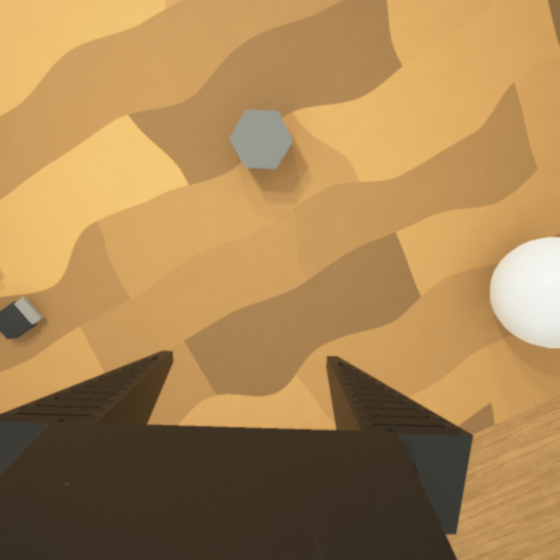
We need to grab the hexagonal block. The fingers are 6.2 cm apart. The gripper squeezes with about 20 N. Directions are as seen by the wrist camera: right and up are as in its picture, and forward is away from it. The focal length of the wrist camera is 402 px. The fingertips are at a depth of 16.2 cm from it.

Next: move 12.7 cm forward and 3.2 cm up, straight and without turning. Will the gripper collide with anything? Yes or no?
Yes

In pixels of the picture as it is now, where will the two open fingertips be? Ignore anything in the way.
[220, 279] and [306, 281]

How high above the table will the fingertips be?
-1.2 cm
